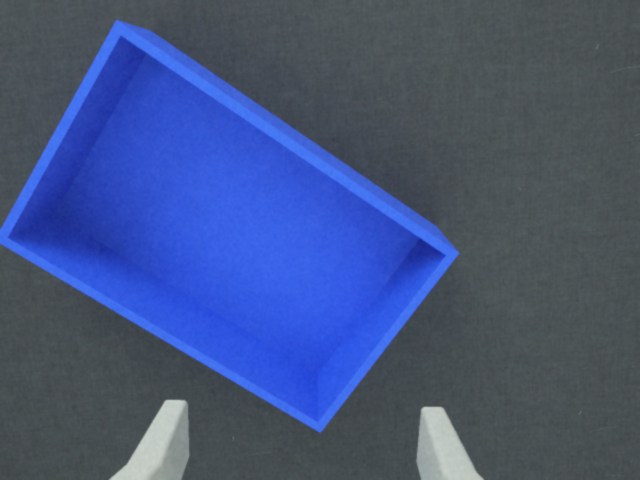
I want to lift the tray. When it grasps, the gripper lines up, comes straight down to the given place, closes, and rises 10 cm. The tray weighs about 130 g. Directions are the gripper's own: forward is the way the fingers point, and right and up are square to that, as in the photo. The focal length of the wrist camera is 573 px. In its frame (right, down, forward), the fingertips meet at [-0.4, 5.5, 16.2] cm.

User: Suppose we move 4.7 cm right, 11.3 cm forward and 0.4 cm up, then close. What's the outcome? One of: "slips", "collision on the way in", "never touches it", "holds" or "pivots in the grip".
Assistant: holds

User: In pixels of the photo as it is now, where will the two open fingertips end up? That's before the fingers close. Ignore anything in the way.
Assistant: [338, 284] and [475, 289]

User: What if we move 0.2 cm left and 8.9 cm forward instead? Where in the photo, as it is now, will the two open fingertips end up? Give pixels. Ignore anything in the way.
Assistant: [227, 310] and [378, 314]

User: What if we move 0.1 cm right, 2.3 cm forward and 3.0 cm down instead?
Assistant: [207, 469] and [402, 474]

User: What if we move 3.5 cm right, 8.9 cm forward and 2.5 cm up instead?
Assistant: [315, 256] and [468, 261]

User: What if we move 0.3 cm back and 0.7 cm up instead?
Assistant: [185, 415] and [422, 421]

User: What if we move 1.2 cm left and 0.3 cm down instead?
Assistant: [145, 439] and [375, 445]

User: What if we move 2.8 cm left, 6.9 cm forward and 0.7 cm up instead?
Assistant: [154, 309] and [319, 314]

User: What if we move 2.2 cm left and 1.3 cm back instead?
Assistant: [92, 457] and [343, 463]
